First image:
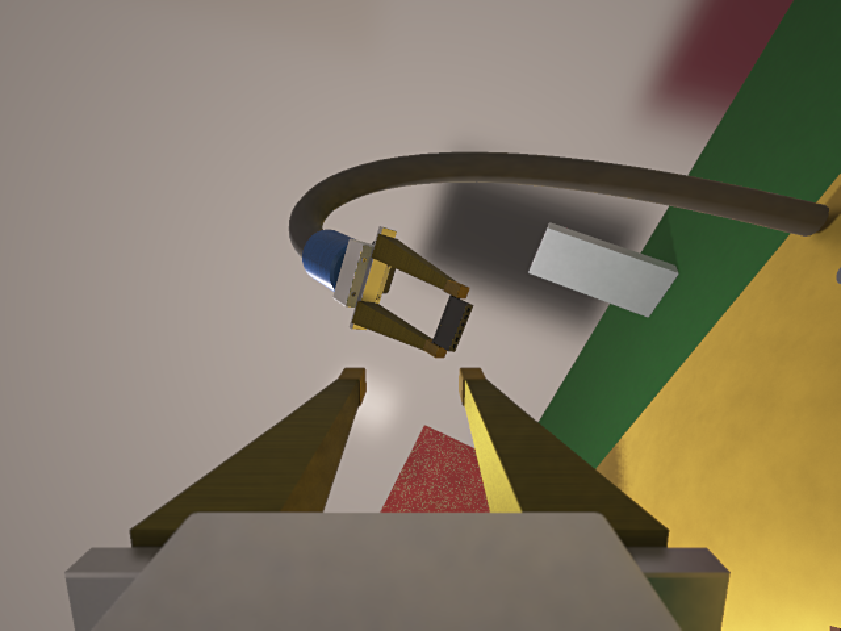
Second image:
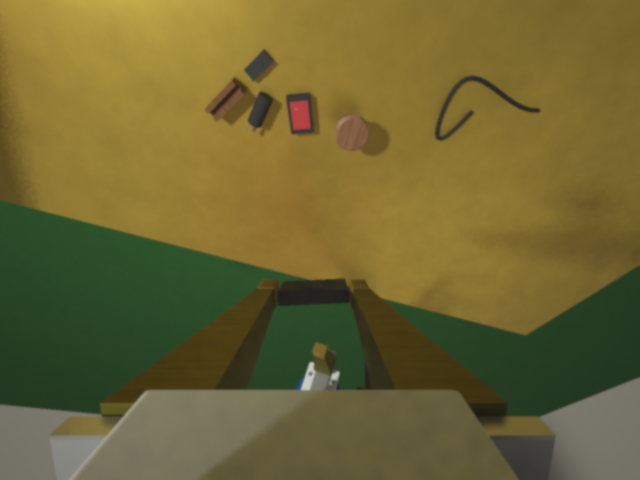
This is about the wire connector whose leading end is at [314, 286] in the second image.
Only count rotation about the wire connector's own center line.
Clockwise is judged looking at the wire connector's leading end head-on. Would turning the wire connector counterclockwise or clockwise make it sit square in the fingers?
Counterclockwise
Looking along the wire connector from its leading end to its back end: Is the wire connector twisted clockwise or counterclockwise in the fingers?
Clockwise
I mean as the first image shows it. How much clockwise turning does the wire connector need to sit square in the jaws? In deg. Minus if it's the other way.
-3
